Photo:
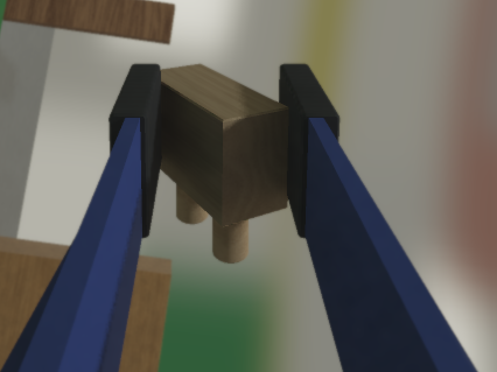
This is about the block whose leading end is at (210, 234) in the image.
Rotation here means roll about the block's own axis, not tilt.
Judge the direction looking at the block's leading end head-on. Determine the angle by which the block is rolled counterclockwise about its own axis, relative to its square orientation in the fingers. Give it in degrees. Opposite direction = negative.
-29

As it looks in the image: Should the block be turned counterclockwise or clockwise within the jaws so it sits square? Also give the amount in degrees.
29 deg clockwise
